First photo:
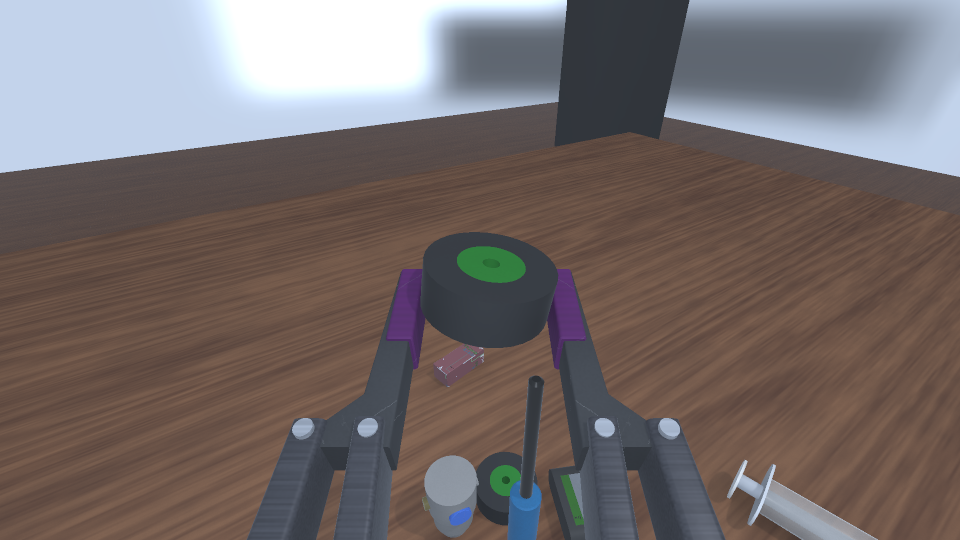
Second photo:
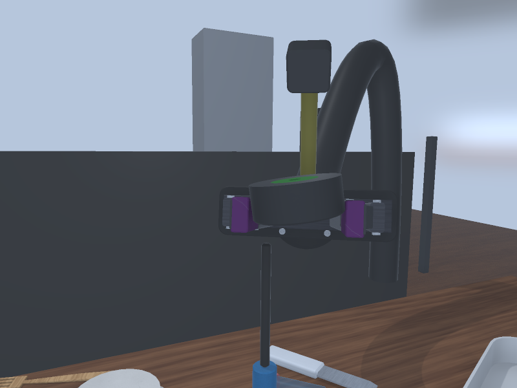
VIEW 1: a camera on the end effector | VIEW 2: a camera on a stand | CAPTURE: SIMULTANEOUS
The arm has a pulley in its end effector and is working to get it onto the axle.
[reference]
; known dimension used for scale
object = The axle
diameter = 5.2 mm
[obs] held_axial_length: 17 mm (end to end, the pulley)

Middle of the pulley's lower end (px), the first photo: (484, 306)
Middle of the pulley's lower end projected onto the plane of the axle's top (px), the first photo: (484, 345)
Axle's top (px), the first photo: (536, 378)
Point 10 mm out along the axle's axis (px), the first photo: (538, 356)
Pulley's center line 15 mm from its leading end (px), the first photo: (490, 268)
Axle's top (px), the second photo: (266, 243)

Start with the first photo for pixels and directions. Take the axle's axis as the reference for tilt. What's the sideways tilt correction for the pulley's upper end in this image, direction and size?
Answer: Left, 8.0°

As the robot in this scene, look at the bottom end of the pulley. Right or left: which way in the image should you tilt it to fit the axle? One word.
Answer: right
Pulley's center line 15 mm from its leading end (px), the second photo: (295, 183)

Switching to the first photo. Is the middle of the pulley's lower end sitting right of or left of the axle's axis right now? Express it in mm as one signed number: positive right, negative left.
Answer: -18

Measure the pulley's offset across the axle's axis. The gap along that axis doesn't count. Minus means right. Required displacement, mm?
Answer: -18 mm

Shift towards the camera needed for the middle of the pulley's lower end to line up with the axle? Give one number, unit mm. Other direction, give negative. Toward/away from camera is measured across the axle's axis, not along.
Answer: 14

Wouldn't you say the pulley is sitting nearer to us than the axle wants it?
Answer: No
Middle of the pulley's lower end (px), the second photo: (298, 215)
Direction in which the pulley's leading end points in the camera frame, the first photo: [-0.14, 0.84, 0.52]

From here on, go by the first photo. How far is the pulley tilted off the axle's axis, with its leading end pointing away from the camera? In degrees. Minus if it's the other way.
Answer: -0.9
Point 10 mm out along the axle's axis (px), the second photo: (266, 223)
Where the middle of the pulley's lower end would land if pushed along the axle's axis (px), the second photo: (298, 253)
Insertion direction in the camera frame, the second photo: [-0.01, 0.99, 0.12]
